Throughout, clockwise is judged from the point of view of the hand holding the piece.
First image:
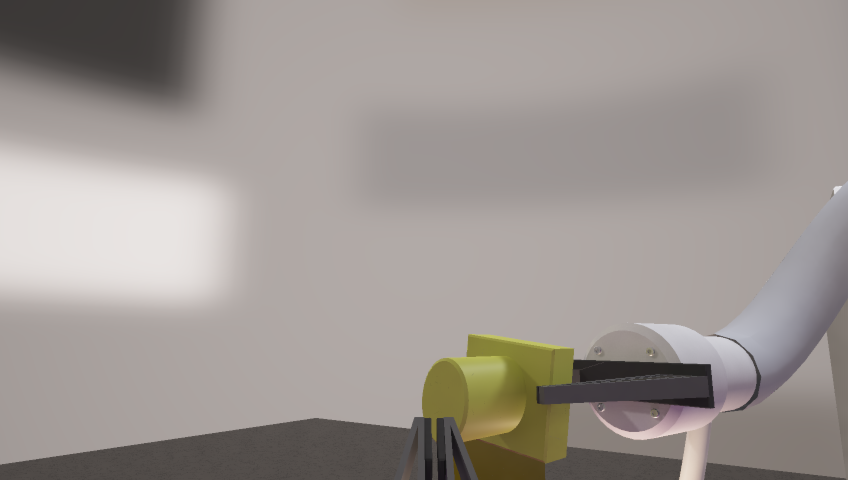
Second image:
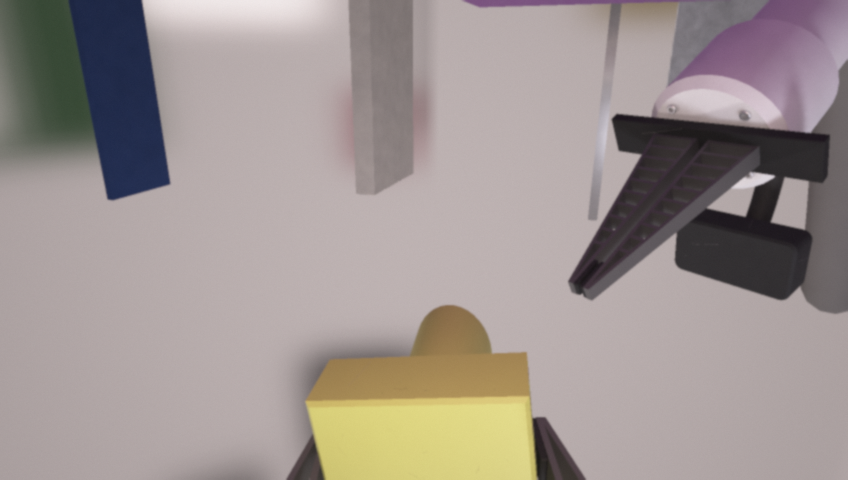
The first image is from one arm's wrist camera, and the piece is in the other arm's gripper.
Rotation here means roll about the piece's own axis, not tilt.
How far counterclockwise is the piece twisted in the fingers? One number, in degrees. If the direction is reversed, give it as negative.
8
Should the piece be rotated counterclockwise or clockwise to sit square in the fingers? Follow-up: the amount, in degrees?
Clockwise, 8 deg
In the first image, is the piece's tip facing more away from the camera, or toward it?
Toward
